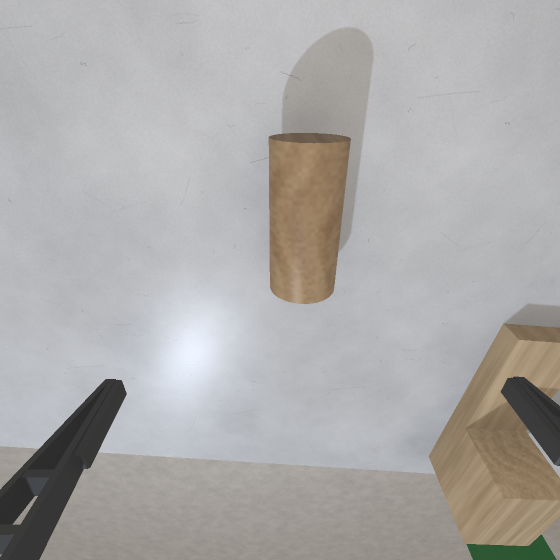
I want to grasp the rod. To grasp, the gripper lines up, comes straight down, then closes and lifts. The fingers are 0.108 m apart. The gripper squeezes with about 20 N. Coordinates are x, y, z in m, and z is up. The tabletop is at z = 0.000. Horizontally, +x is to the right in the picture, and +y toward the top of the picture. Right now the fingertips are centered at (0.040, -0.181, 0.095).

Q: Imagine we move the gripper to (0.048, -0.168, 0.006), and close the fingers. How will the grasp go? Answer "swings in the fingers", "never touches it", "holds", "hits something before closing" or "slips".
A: holds
